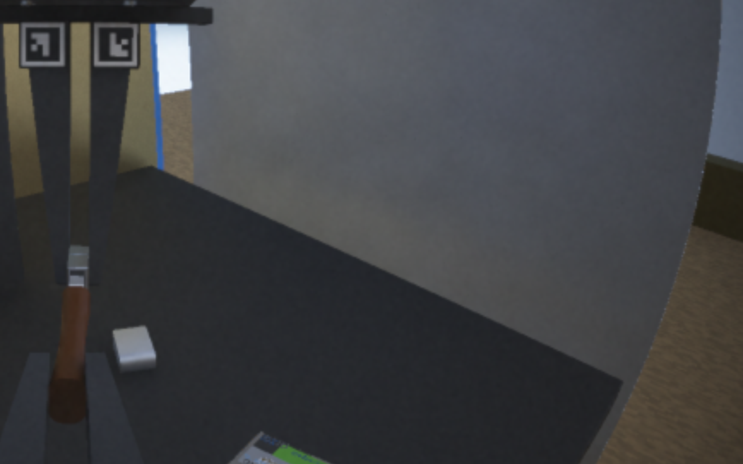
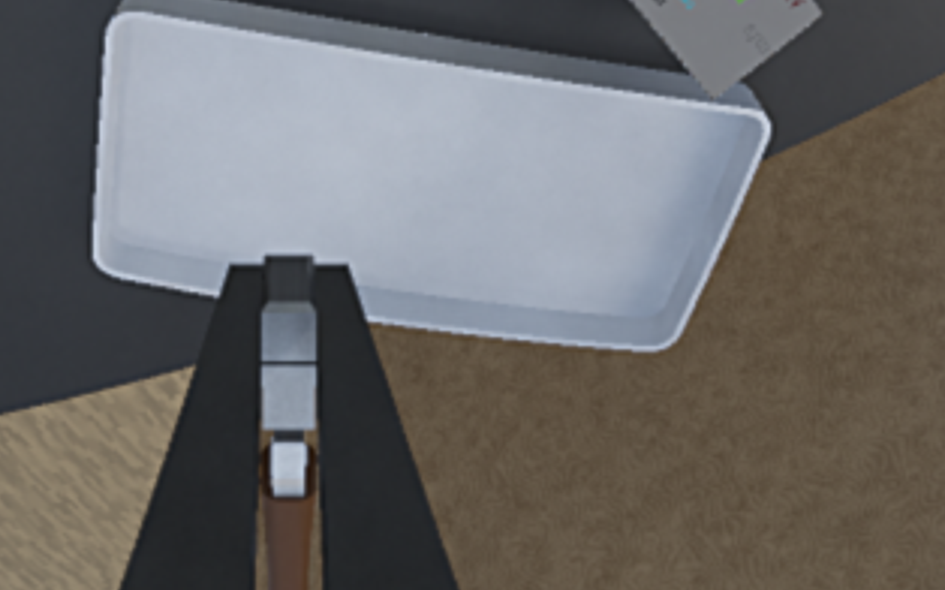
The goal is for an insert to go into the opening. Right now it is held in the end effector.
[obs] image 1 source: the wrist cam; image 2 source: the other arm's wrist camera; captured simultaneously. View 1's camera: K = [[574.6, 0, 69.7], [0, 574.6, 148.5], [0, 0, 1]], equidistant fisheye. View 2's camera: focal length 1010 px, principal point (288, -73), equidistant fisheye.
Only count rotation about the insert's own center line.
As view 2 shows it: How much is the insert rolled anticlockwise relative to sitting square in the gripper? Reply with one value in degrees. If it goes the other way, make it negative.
0
